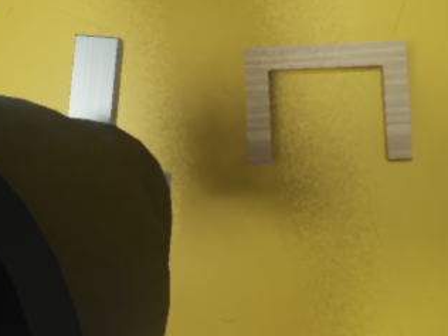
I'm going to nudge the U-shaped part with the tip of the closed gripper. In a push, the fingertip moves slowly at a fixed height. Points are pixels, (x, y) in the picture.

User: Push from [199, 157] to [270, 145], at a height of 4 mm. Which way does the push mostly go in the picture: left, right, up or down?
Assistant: right

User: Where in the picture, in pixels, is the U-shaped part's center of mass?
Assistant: [325, 87]

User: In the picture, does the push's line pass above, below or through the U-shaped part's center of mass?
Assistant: Below it

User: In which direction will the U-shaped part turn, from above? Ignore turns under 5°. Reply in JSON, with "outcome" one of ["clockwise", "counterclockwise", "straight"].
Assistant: {"outcome": "counterclockwise"}
